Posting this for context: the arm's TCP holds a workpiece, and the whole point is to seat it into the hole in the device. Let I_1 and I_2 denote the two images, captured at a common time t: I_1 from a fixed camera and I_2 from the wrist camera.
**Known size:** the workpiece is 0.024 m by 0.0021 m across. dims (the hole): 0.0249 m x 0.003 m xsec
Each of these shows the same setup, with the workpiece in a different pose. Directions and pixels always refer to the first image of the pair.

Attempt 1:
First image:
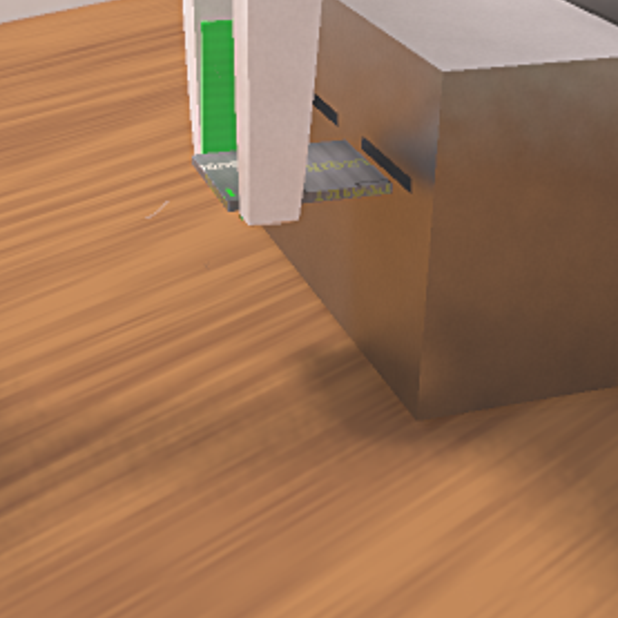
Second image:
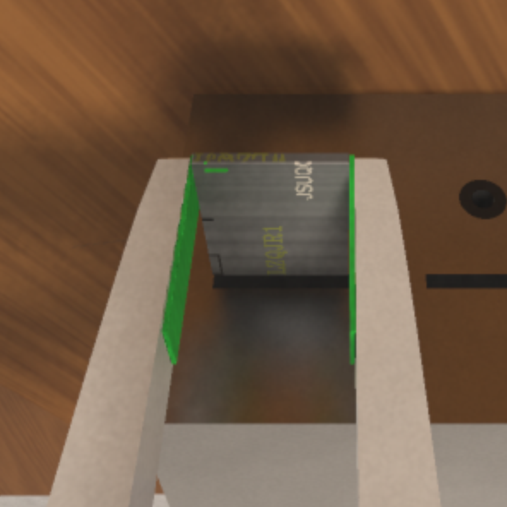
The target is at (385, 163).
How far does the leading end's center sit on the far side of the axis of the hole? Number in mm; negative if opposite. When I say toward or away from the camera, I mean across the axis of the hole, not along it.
0.0
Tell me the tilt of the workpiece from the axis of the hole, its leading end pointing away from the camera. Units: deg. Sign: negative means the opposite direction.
0.0
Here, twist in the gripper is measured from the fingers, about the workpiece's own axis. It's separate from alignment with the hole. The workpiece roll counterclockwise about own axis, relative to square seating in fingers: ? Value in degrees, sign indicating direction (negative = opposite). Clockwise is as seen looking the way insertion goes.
0.0

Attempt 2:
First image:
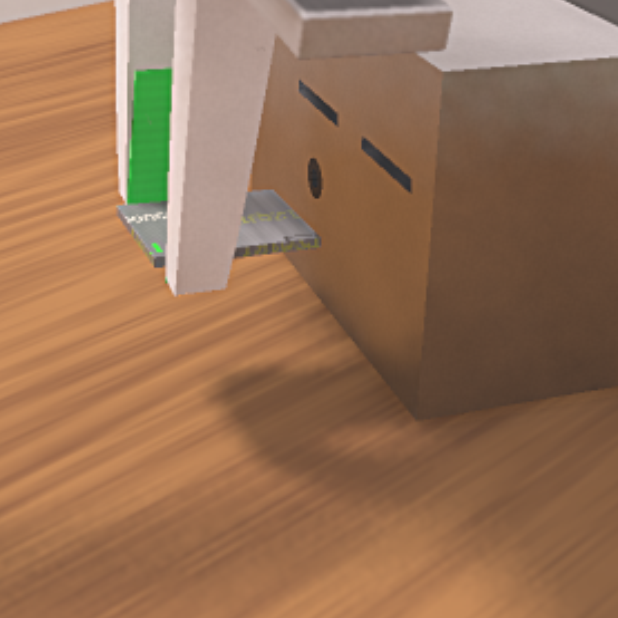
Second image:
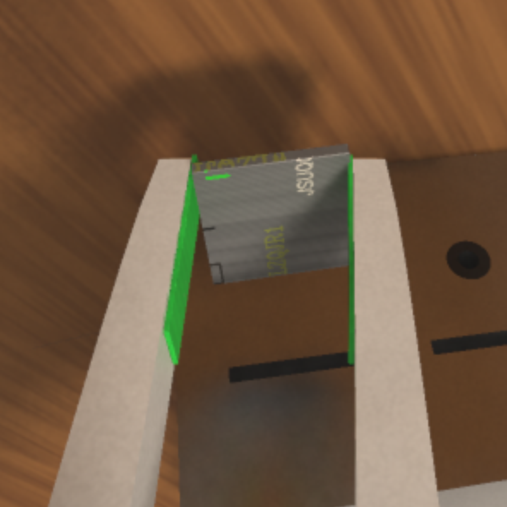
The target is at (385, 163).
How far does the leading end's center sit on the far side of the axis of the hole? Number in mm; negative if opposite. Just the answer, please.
1.5
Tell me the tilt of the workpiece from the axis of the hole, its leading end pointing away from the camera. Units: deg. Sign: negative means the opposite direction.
3.9
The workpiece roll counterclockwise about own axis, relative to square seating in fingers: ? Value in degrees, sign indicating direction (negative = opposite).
9.2

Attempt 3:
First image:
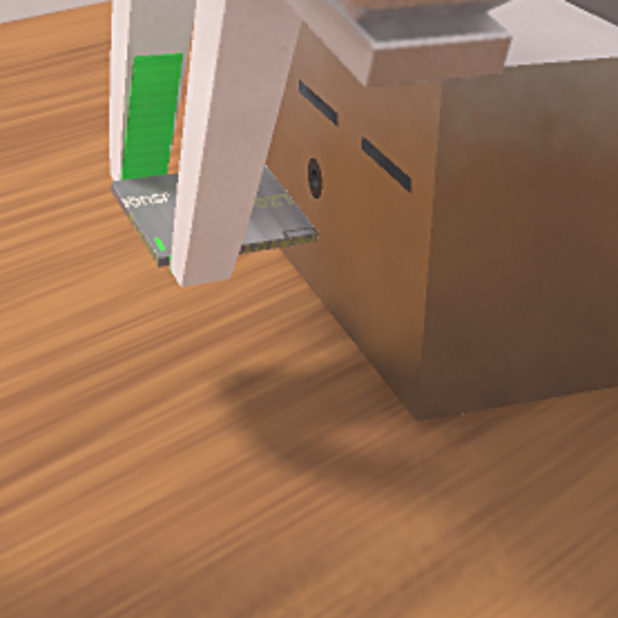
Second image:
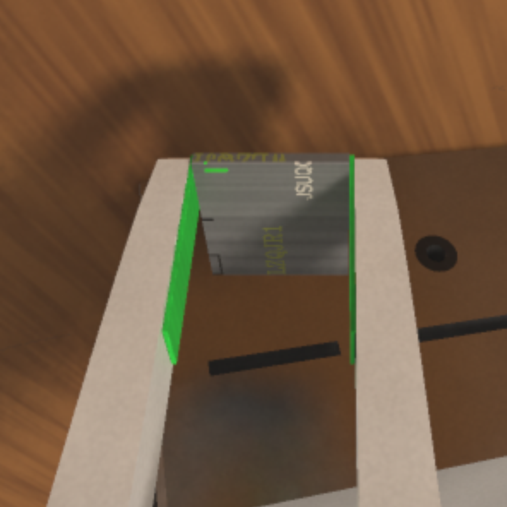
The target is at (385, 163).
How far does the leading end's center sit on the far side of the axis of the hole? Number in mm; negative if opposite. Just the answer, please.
2.5
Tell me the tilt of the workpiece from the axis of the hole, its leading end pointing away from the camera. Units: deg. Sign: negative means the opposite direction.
8.7
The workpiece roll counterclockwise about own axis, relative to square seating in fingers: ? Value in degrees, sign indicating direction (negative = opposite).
0.0

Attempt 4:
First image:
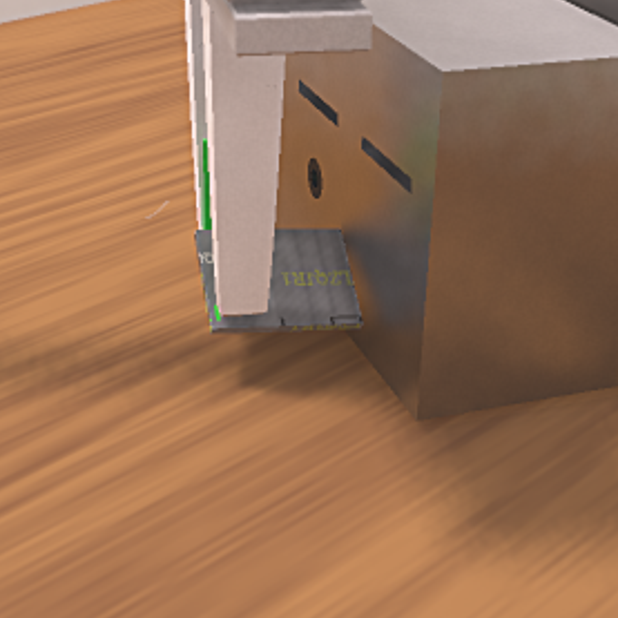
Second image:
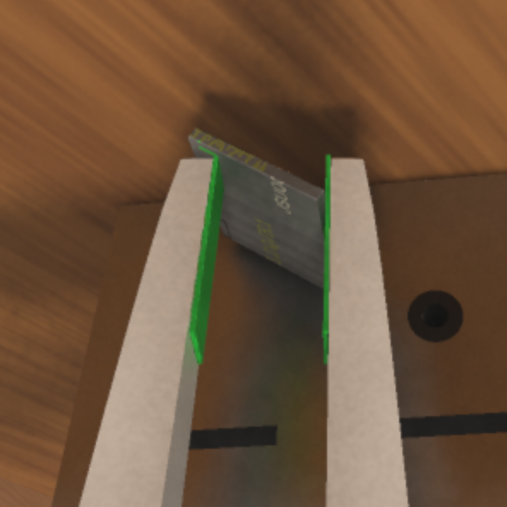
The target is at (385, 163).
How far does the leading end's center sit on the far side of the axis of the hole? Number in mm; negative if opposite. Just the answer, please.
23.5
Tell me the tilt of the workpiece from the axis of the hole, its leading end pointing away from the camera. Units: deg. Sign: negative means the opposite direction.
-1.3
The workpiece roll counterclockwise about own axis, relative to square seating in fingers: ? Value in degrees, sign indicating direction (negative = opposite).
-30.8

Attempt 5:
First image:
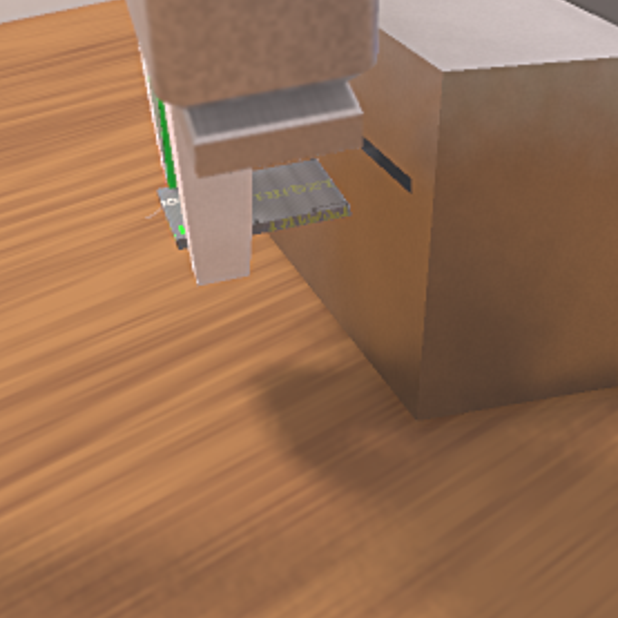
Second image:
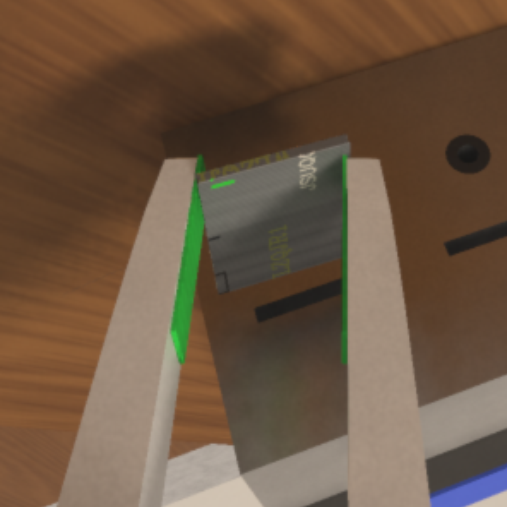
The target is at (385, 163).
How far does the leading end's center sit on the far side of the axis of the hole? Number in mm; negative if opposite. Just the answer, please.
-4.3
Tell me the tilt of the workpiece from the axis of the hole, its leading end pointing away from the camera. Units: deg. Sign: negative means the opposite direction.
-8.2
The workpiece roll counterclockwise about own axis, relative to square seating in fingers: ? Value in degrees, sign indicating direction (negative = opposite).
19.0

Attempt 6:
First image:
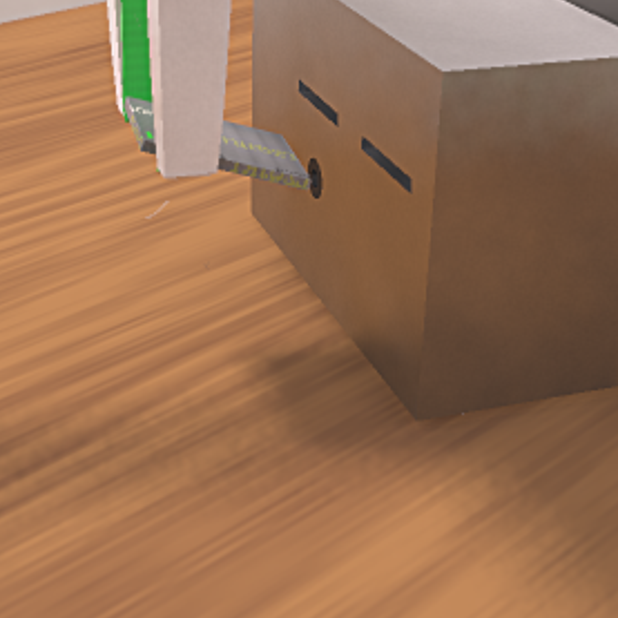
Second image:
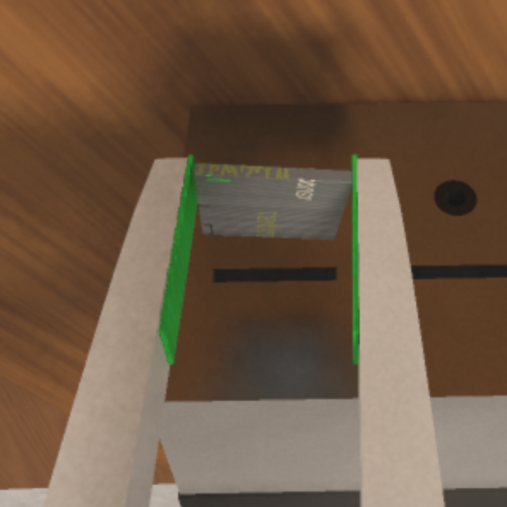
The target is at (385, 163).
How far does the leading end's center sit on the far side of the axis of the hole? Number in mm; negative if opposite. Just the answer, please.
-0.8
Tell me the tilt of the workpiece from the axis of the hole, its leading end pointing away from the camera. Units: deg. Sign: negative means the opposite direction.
1.7
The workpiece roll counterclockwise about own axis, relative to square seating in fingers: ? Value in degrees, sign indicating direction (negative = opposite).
-0.9
